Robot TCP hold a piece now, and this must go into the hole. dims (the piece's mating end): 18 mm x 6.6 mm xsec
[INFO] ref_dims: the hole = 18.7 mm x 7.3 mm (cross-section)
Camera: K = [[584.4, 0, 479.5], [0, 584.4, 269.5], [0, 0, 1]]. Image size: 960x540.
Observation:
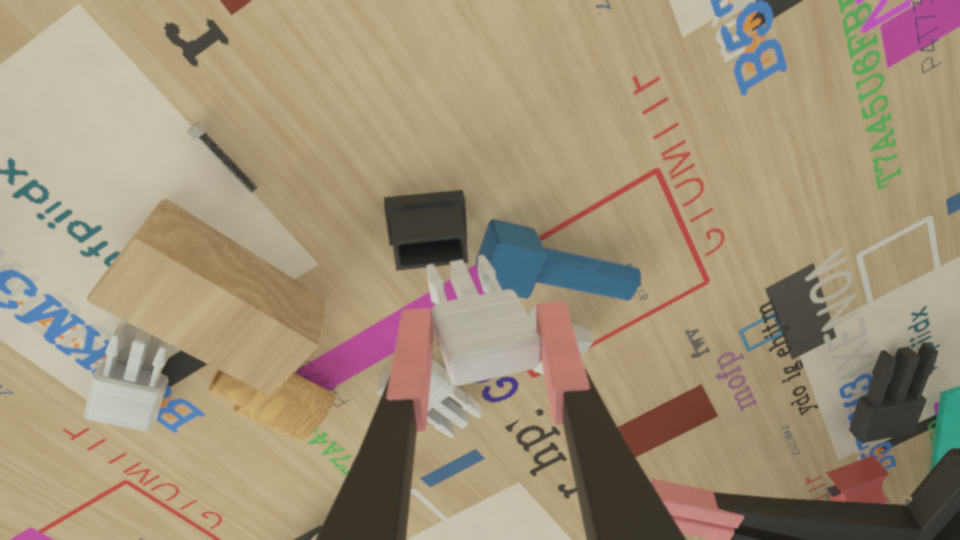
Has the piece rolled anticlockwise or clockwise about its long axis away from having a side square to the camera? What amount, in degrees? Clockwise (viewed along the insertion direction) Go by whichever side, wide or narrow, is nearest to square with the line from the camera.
clockwise, 16 deg

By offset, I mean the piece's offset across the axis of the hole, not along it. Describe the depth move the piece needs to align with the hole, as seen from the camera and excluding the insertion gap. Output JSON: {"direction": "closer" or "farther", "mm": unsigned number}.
{"direction": "closer", "mm": 2.2}

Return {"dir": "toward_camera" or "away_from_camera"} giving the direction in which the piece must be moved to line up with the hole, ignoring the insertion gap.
{"dir": "toward_camera"}

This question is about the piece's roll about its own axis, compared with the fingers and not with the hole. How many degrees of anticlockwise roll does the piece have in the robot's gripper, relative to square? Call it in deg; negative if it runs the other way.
-1

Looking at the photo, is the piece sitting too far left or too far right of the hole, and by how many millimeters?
Too far right, 6.2 mm

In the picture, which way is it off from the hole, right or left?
right

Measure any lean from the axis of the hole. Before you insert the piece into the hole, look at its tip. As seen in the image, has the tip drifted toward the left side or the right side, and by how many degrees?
The left side, 7 degrees

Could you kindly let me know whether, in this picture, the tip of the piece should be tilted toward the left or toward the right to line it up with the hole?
The tip should be tilted toward the right.

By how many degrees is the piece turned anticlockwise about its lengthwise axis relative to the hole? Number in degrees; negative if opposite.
0

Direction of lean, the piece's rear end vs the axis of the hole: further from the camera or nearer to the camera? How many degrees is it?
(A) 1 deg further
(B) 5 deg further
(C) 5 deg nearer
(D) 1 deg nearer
B

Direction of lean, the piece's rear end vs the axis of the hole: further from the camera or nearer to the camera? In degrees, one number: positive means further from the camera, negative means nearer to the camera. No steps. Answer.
5
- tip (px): x=456, y=269
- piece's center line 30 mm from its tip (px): x=486, y=338
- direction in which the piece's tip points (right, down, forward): [-0.27, -0.55, 0.79]
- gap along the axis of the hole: 8.3 mm
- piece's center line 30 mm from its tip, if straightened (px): x=469, y=335
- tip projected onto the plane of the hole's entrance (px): x=453, y=255
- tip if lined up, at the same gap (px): x=433, y=266
